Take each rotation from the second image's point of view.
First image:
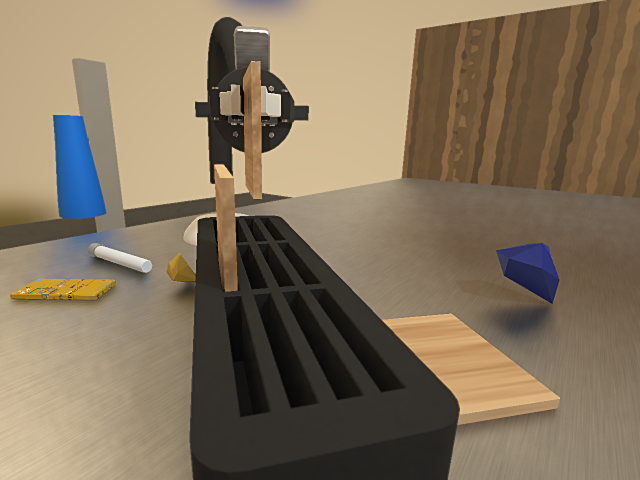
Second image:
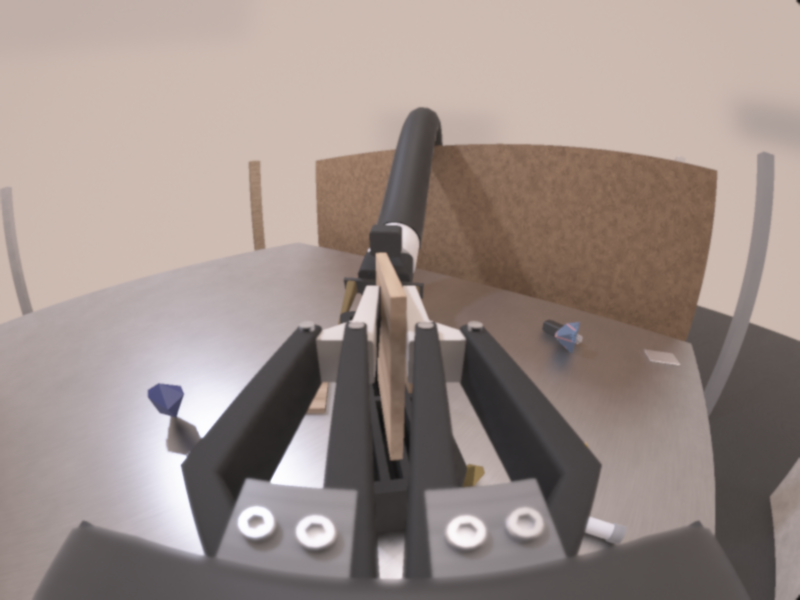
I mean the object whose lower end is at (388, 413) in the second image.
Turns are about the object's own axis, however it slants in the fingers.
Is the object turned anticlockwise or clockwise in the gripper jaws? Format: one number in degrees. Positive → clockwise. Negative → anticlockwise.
-7
